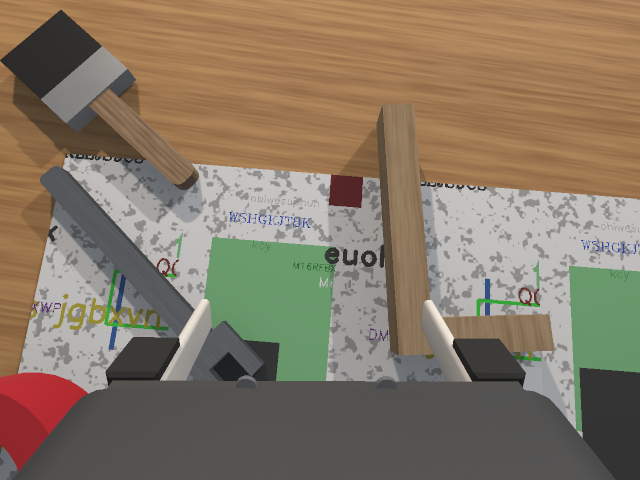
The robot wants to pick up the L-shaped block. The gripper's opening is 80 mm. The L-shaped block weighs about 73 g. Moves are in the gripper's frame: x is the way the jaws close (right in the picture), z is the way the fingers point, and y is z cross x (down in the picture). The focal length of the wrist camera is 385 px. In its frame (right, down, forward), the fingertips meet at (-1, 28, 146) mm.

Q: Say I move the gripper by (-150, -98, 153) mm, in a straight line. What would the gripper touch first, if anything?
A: Nothing

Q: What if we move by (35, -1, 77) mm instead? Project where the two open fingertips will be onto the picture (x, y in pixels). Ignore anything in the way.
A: (307, 243) and (448, 244)

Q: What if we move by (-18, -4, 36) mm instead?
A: (191, 265) and (363, 266)
